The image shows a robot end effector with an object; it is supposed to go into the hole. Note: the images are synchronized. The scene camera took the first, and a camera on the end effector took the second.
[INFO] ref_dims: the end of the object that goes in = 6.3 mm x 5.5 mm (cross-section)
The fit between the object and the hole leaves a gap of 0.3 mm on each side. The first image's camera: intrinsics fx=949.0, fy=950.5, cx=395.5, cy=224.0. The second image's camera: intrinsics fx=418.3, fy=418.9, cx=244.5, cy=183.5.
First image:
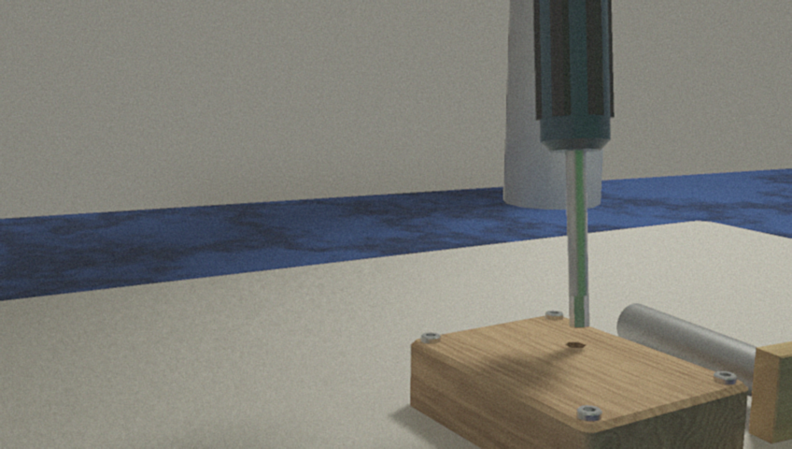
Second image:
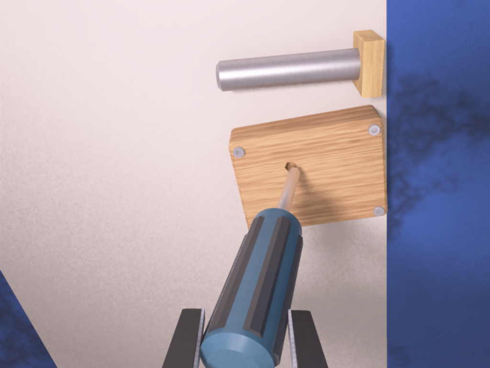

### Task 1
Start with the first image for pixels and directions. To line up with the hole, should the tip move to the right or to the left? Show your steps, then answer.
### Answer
Tip at (579, 327), hole at (575, 345)
Gap along the axis ≈ 6.2 mm
Pushed straight in, it lands at (578, 346)
Its miss has a component of 3.1 px to the right
Scale that way ≈ 3.26 px/mm
Offset = 3.1 / 3.26 = 1.0 mm
Final answer: left
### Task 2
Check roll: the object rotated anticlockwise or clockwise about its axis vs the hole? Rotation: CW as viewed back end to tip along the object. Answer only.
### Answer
clockwise
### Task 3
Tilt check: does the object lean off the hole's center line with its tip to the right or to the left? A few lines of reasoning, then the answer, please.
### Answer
Tip at (579, 327)
50 mm back along its center line: (575, 166)
If it were straight, that would be at (587, 167)
The difference has a component of 11.6 px to the left
At about 3.33 px/mm, that's 11.6 / 3.33 = 3.5 mm
Its back end leans asin(3.5 / 50) = 4° that way, so its tip points to the right
Final answer: right
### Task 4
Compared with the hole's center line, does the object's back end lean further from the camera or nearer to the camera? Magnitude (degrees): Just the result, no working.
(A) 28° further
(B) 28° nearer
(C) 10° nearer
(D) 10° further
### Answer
D
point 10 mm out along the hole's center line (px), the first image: (577, 314)
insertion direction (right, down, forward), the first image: [-0.01, 0.98, 0.19]
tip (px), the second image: (294, 171)
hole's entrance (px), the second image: (290, 166)
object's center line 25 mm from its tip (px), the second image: (287, 193)
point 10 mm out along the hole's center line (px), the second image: (291, 175)
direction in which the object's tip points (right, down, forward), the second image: [0.23, -0.45, 0.86]
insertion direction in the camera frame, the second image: [0.04, -0.49, 0.87]
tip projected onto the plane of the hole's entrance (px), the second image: (293, 166)
